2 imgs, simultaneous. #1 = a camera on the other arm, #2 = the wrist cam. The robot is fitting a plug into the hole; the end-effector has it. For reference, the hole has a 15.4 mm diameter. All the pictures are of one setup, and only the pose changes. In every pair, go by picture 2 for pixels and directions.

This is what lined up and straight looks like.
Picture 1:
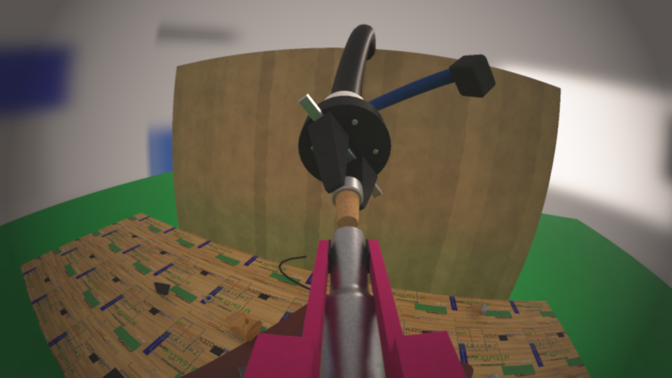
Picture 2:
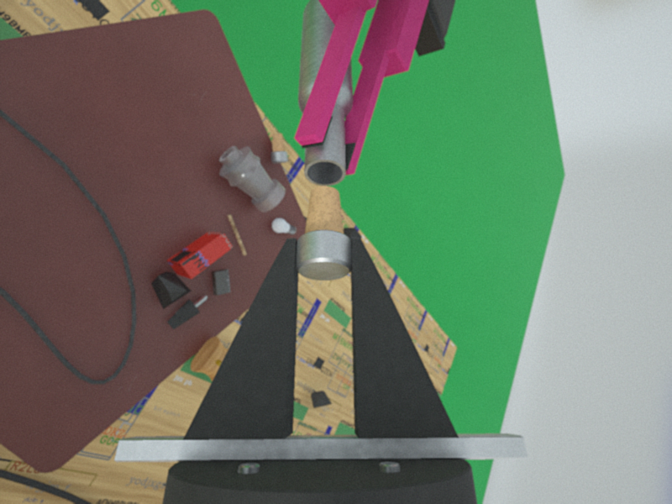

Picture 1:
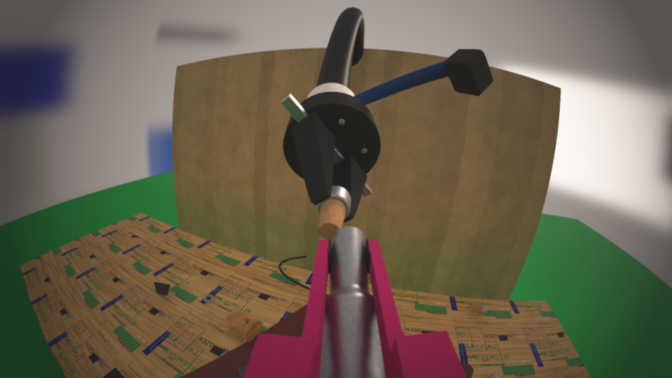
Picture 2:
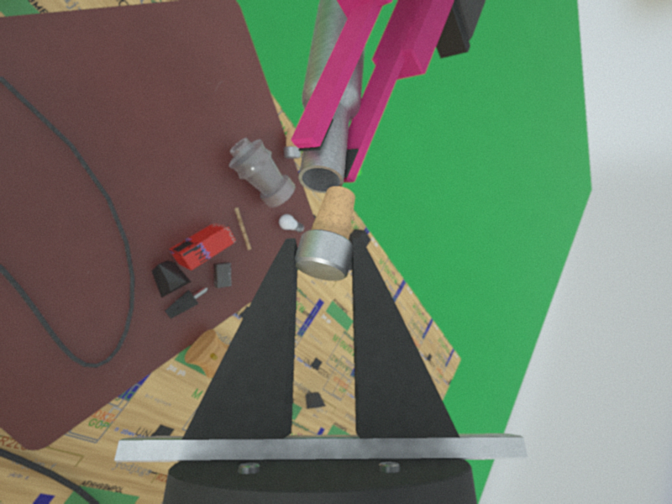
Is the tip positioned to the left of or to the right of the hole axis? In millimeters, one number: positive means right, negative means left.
8.7
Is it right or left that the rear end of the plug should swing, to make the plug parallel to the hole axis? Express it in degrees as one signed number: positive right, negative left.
8
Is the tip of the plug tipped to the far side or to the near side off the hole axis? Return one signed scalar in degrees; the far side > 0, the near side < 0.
-2
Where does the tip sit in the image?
(340, 195)

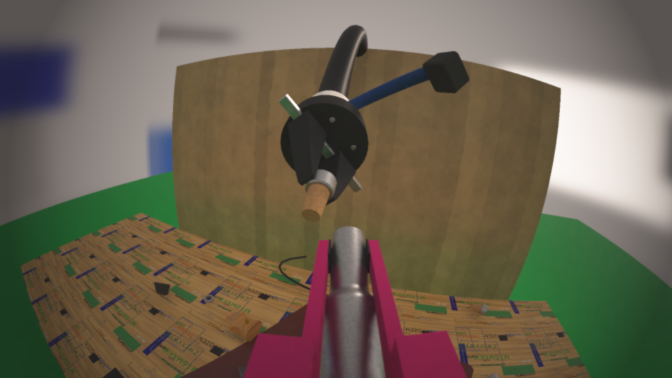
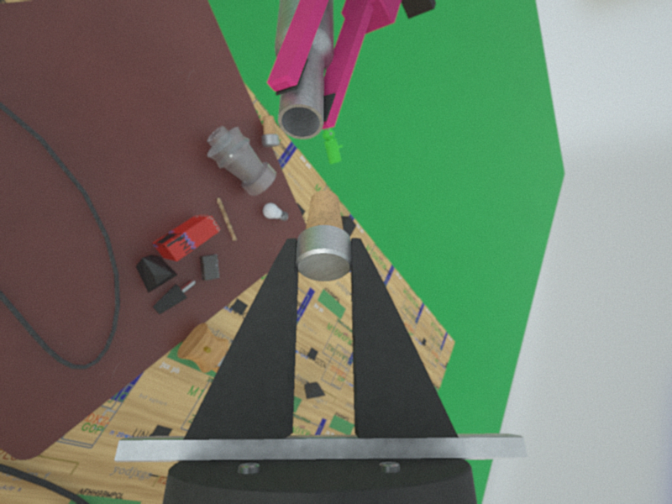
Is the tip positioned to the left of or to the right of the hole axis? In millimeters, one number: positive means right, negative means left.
10.9
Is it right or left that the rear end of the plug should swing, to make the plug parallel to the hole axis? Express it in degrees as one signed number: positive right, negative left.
1
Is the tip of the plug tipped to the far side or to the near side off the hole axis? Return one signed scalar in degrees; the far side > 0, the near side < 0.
11
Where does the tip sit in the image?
(324, 201)
